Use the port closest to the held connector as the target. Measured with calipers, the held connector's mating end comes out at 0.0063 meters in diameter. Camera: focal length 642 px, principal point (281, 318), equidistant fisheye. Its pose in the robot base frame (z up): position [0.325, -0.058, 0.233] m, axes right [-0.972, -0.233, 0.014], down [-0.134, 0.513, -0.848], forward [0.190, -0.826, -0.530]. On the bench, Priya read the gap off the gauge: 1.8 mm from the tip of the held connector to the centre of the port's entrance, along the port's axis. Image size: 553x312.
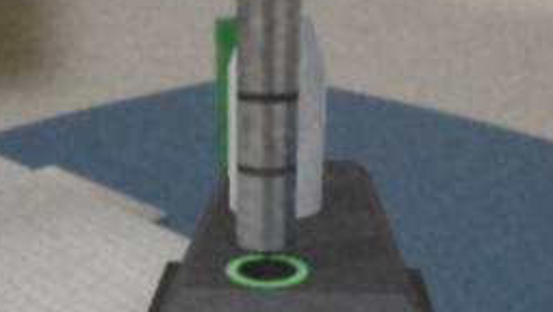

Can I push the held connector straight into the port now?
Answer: Not yet. Move the held connector 1.7 mm toward the viewer. Then guide it straight in.
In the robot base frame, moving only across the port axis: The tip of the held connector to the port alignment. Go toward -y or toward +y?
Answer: +y
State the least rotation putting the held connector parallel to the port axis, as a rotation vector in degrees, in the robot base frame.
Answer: [1, 0, 0]
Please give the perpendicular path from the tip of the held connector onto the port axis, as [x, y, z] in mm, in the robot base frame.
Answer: [-0.6, 1.6, 0.1]
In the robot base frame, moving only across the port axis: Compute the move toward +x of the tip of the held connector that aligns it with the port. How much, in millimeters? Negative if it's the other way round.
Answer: -0.6
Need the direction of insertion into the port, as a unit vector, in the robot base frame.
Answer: [-0.01, 0.08, -1.00]
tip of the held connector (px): (265, 248)
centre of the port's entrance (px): (267, 269)
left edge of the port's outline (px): (236, 269)
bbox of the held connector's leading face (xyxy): [245, 241, 286, 256]
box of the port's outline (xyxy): [236, 258, 297, 282]
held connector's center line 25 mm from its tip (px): (268, 16)
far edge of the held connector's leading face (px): (266, 241)
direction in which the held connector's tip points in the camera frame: [-0.02, 0.88, 0.47]
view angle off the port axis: 67°
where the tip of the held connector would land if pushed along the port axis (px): (265, 263)
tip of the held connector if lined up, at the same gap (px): (267, 254)
